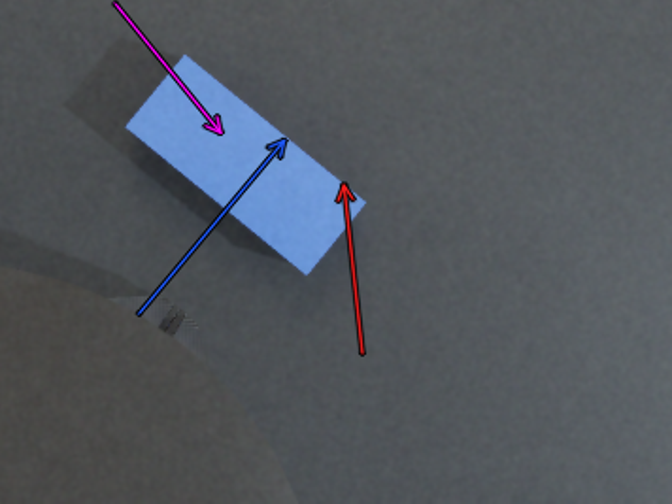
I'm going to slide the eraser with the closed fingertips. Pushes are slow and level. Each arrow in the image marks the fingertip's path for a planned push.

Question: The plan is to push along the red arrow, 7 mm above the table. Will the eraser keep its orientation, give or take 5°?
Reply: No
